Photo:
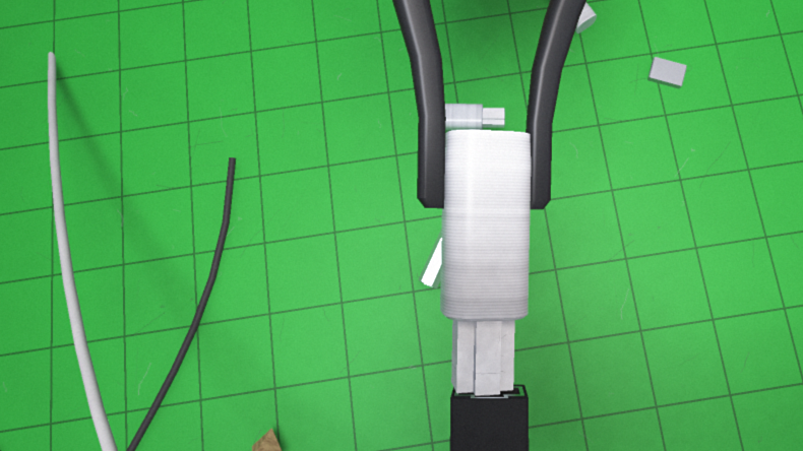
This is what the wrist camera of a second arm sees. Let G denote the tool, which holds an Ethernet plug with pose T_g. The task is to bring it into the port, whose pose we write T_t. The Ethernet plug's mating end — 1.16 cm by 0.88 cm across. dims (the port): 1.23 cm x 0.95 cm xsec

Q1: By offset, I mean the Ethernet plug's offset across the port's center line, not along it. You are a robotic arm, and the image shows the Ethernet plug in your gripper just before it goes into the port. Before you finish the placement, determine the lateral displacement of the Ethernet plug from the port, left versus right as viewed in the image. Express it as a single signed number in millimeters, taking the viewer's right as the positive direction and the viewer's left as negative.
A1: -2 mm
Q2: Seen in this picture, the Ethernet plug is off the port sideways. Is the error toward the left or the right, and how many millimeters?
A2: Toward the left, 2 mm
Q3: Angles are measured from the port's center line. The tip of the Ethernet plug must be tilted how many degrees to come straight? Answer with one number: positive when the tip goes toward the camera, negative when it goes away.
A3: +6°
